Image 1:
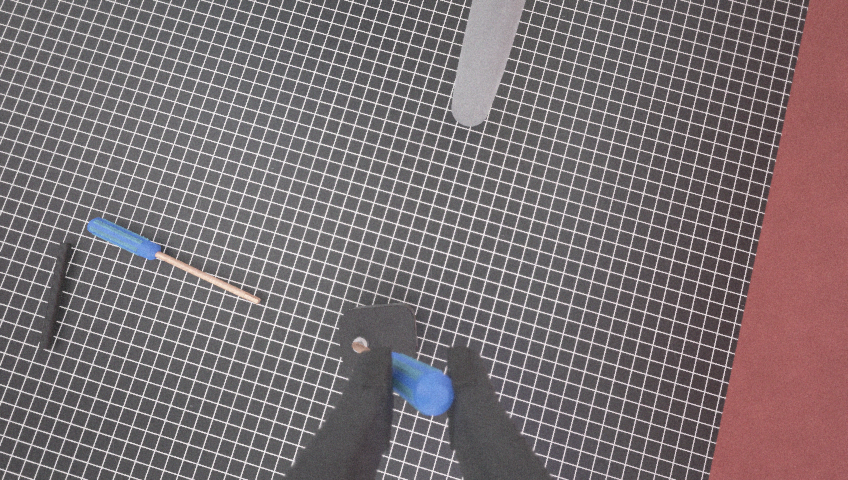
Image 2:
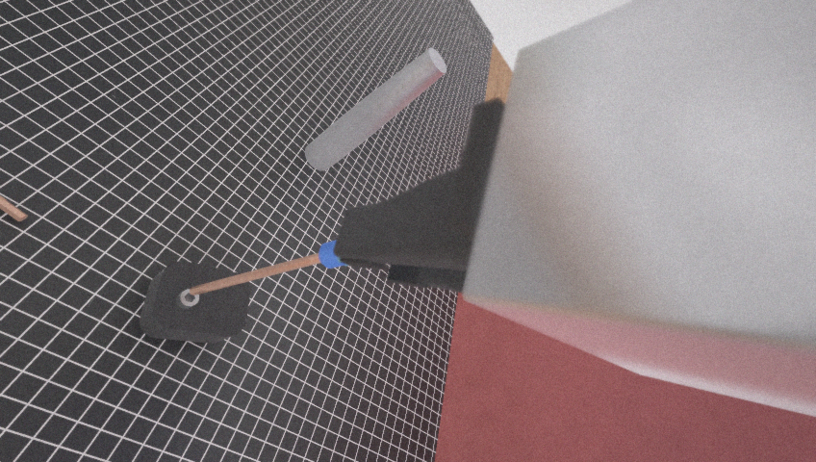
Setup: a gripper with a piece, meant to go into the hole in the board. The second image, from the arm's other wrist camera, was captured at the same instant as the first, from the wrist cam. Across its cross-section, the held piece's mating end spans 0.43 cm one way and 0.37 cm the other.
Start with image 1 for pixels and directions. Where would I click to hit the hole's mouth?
[359, 345]
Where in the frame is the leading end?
[355, 345]
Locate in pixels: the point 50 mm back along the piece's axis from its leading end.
[374, 357]
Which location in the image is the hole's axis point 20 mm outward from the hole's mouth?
[353, 351]
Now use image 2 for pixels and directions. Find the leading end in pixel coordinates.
[192, 291]
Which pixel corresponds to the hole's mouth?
[189, 297]
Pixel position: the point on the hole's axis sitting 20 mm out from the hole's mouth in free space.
[205, 287]
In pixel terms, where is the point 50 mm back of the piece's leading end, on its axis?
[273, 270]
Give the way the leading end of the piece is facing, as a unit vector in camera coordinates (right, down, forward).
[-0.92, 0.24, 0.31]
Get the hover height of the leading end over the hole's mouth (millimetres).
6.9 mm
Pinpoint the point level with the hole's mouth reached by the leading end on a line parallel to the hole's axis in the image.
[187, 294]
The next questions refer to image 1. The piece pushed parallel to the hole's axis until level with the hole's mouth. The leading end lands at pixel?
[357, 343]
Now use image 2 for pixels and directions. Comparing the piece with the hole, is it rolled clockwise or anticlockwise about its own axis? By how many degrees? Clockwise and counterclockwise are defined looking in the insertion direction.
Hard to tell from this view: probably between 15.0° clockwise and 13.0° anticlockwise. I'd look again from closer, or from another side.
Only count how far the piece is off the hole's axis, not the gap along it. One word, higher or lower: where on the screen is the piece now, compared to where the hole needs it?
higher
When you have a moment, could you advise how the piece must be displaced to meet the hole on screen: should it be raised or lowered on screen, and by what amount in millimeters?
Lowered, 1.1 mm
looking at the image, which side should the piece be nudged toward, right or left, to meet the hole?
right
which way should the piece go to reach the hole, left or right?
right
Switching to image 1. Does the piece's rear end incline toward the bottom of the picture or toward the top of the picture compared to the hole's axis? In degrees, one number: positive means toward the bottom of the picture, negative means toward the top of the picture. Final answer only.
-3.6
